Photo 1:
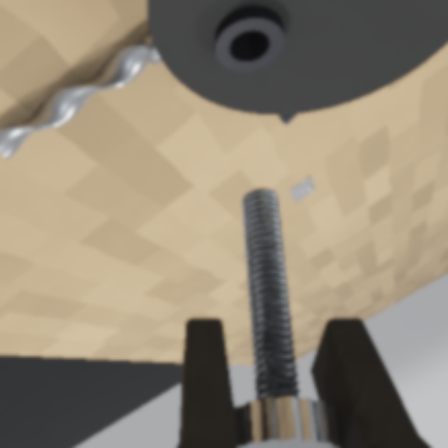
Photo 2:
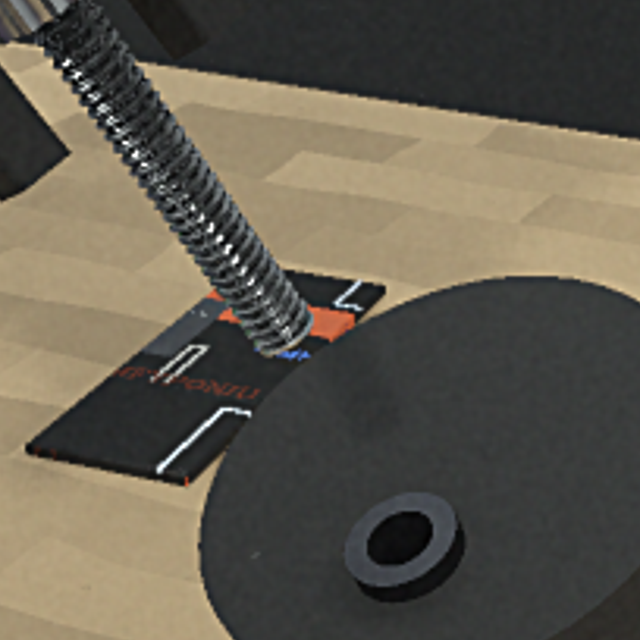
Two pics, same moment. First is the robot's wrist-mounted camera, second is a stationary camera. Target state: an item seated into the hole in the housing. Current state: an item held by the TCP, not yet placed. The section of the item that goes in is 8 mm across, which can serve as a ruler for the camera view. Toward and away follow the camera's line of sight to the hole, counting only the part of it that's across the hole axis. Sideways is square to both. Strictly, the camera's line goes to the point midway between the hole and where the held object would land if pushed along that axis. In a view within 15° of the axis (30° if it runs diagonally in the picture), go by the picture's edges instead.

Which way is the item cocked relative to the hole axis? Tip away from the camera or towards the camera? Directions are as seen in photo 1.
away

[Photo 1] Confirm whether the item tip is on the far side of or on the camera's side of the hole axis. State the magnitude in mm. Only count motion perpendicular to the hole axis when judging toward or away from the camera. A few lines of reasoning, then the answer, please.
Photo 1: tip at (259, 199), hole at (249, 46)
Photo 2: tip at (287, 334), hole at (399, 538)
Let g be the gap along the axis, d the offset away from photo 1's camera, and s the offset to the right in photo 1
s ≈ 0.2 mm
In photo 1 it looks 29.3 mm out along the axis: 0.73 g + 0.68 d = 29.3
In photo 2 it looks 27.4 mm out along the axis: 0.73 g - 0.6 d + 0.34 s = 27.4
Solving: g = 38.7 mm, d = 1.5 mm
Final answer: 1.5 mm to the far side

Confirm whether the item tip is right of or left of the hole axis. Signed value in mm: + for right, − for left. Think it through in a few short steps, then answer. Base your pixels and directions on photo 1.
Tip at (259, 199), hole at (249, 46)
Gap along the axis ≈ 38.7 mm
Pushed straight in, it lands at (250, 50)
Its miss has a component of 0.7 px right
Scale that way ≈ 4.43 px/mm
Offset = 0.7 / 4.43 = 0.2 mm
Final answer: 0.2

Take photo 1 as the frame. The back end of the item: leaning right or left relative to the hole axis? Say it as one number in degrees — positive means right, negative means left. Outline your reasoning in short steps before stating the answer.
Tip at (259, 199)
50 mm back along its center line: (279, 421)
If it were straight, that would be at (274, 433)
The difference has a component of 6.1 px right
At about 5.62 px/mm, that's 6.1 / 5.62 = 1.1 mm
Its back end leans asin(1.1 / 50) = 1° that way, so its tip points left
Final answer: 1
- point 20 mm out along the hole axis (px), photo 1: (254, 120)
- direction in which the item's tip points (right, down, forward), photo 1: [0.02, -0.89, 0.45]
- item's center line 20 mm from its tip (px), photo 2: (195, 204)
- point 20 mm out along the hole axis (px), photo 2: (340, 437)
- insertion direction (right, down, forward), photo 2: [0.37, 0.64, 0.68]
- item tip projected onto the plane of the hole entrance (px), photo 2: (407, 540)
